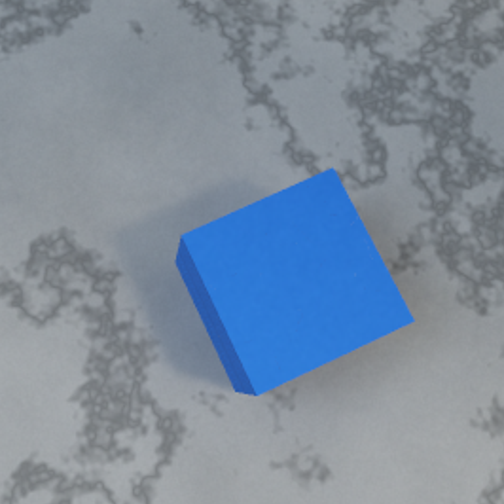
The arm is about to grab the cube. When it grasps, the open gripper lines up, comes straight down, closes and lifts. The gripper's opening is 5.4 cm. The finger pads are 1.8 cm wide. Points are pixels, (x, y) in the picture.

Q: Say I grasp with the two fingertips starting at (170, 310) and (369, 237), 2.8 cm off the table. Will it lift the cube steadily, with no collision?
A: Yes.
